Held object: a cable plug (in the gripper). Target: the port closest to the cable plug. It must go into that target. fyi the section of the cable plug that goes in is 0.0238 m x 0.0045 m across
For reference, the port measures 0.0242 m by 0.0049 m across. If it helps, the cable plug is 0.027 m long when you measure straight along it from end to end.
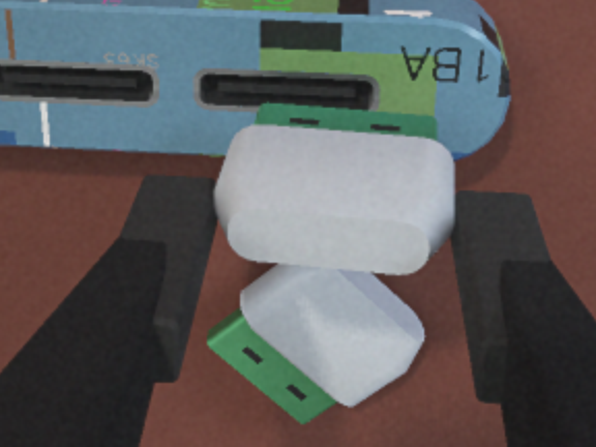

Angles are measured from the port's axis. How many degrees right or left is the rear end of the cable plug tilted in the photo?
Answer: 4° left.

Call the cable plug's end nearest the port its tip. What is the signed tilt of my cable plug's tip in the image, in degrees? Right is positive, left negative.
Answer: 4°

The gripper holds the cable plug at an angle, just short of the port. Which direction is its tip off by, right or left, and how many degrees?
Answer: Right, 4 degrees

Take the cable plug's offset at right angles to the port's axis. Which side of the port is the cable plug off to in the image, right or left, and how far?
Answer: Right, 8.6 mm
